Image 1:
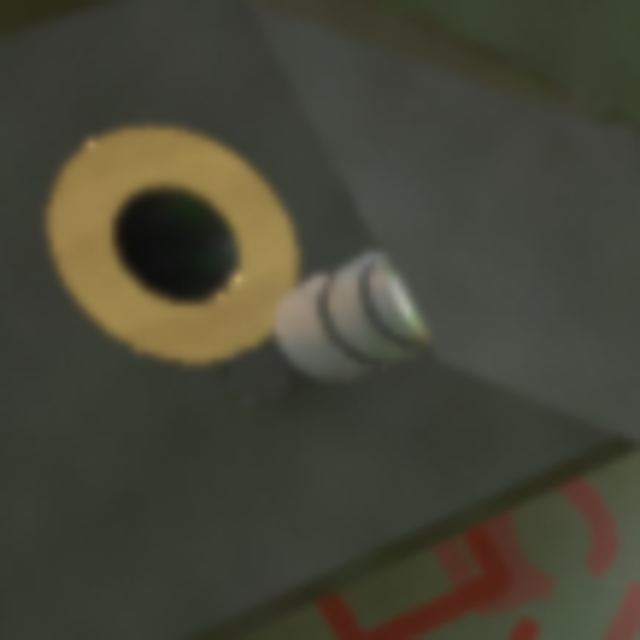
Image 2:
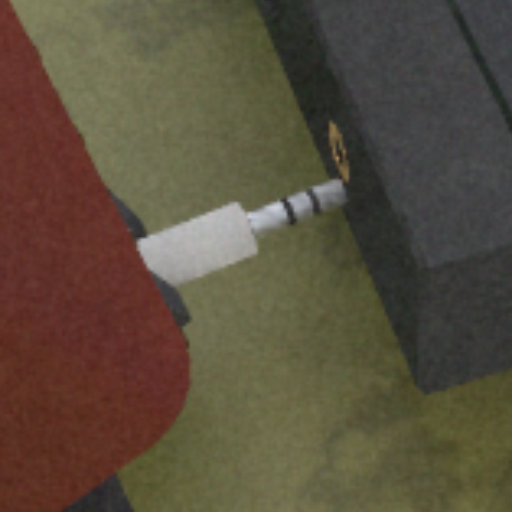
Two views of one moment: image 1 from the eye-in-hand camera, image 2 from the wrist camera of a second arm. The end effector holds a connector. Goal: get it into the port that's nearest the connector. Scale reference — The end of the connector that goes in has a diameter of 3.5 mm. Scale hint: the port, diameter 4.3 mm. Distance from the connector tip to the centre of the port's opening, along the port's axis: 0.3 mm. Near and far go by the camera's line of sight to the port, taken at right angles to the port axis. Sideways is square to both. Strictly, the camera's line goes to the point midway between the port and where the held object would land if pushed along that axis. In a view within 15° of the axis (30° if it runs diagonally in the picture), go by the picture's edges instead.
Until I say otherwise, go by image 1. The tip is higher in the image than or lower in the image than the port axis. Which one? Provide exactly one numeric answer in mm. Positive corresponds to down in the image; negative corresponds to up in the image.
4.6
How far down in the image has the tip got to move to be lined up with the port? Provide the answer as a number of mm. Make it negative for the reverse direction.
-4.6
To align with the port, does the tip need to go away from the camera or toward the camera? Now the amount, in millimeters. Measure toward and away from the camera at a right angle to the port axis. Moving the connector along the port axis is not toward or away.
toward, 2.6 mm
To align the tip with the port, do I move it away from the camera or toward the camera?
toward
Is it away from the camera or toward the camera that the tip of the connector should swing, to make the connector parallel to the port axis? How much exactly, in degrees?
away, 6.9°
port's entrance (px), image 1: (176, 245)
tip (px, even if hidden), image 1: (319, 334)
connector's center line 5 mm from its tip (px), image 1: (377, 311)
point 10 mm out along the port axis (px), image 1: (255, 203)
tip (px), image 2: (344, 189)
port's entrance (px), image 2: (339, 151)
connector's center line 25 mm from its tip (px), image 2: (165, 260)
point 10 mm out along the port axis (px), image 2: (265, 172)
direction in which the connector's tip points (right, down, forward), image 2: [0.87, -0.34, 0.34]
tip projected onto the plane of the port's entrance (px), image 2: (346, 188)
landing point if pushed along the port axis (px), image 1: (317, 335)
